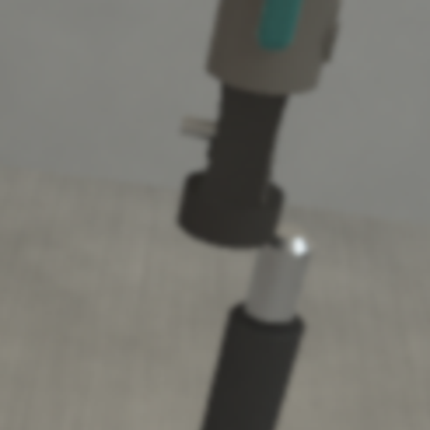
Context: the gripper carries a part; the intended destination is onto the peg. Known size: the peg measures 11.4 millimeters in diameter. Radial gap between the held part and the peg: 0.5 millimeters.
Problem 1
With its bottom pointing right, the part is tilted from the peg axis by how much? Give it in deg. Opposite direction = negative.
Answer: 0

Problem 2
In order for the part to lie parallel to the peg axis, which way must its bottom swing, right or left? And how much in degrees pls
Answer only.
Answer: 0°

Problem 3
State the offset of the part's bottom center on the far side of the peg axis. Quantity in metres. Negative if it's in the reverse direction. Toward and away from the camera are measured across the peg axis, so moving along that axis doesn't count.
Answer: -0.005

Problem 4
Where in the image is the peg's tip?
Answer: [289, 232]

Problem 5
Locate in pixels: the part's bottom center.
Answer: [225, 228]

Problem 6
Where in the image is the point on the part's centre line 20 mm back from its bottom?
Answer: [246, 137]

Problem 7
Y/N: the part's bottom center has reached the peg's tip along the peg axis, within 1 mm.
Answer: Yes

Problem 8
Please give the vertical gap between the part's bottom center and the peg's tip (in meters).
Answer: 0.000

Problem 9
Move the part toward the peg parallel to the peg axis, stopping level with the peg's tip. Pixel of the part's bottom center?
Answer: [225, 229]
